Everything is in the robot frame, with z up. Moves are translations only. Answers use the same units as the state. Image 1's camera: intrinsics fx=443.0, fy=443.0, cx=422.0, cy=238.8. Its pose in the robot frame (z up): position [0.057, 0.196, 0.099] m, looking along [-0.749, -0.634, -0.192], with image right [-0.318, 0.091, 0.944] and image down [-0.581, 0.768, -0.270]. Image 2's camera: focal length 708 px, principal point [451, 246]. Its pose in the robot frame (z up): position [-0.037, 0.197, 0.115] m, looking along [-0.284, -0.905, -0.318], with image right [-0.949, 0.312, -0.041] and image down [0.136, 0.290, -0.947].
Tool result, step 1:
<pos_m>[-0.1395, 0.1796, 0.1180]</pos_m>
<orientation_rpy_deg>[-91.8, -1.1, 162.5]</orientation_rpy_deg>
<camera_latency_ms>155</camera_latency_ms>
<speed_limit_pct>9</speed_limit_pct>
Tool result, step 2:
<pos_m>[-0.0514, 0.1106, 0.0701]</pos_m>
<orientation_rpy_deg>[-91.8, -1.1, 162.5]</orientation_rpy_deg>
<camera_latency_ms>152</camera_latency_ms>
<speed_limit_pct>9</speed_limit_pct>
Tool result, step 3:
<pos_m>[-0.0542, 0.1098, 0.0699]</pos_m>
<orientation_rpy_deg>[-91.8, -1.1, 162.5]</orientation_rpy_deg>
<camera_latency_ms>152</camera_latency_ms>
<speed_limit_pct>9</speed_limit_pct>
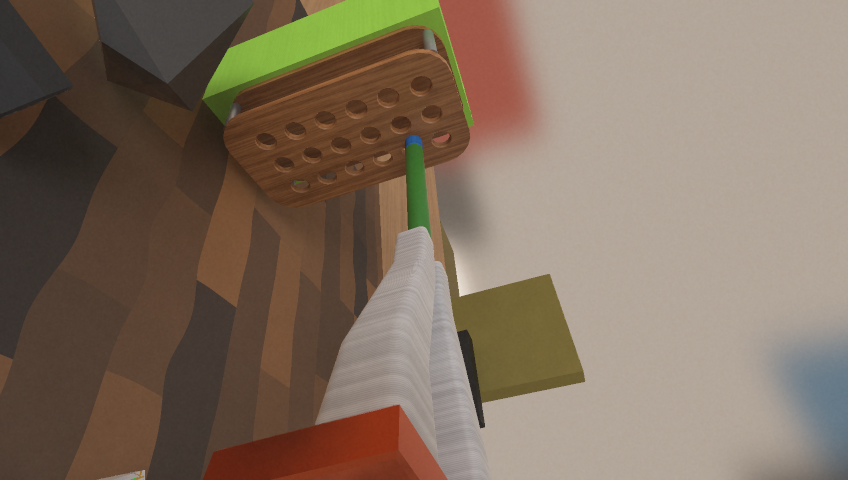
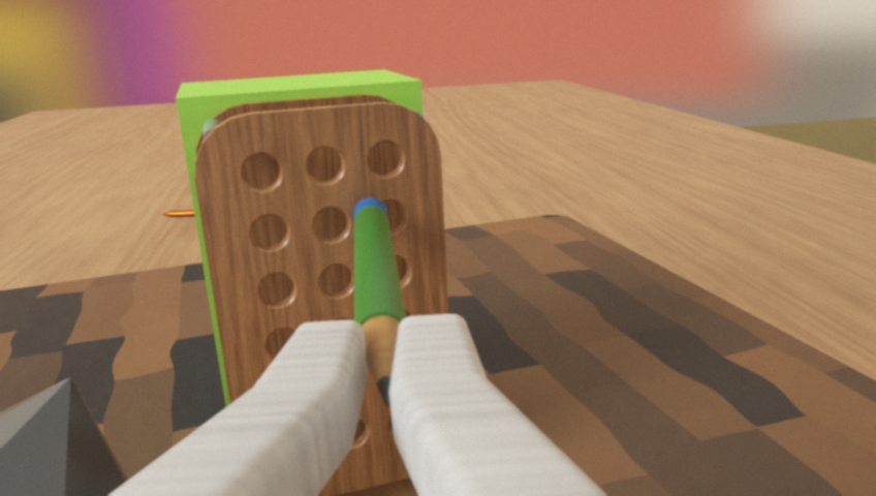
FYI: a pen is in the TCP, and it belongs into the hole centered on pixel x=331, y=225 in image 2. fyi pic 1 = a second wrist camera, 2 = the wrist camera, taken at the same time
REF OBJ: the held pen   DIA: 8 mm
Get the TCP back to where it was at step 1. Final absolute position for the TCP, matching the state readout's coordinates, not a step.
[-0.1395, 0.1796, 0.1180]

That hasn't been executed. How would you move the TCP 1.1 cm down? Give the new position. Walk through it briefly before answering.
Now at [-0.0542, 0.1098, 0.0699]
Move by [0.0000, 0.0000, -0.0110]
x: -0.0542 + 0.0000 = -0.0542
y: 0.1098 + 0.0000 = 0.1098
z: 0.0699 - 0.0110 = 0.0589
Final answer: [-0.0542, 0.1098, 0.0589]

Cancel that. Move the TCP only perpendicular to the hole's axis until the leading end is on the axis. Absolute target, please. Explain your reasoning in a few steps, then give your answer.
Now at [-0.0542, 0.1098, 0.0699]
Move by [0.0095, 0.0000, -0.0026]
x: -0.0542 + 0.0095 = -0.0447
y: 0.1098 + 0.0000 = 0.1098
z: 0.0699 - 0.0026 = 0.0673
Final answer: [-0.0447, 0.1098, 0.0673]
